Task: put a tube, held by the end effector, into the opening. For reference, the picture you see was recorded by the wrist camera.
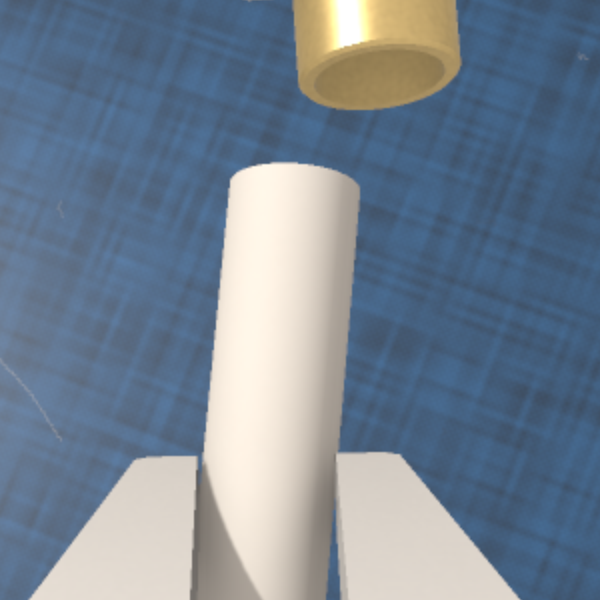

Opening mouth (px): (379, 78)
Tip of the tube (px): (294, 187)
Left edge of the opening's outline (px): (314, 86)
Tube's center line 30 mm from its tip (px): (265, 503)
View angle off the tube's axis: 69°
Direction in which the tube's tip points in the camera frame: [0.10, -0.99, 0.14]
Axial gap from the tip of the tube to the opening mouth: 1.15 cm
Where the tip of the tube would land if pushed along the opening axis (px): (287, 71)
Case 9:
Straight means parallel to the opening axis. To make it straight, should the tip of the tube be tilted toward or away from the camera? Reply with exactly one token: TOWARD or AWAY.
TOWARD
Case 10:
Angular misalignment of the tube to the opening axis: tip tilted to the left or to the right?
Right
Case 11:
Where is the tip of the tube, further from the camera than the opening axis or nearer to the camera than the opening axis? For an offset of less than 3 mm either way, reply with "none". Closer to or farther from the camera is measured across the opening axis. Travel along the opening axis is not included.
Nearer
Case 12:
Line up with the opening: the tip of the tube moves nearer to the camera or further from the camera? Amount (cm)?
Further, 0.40 cm
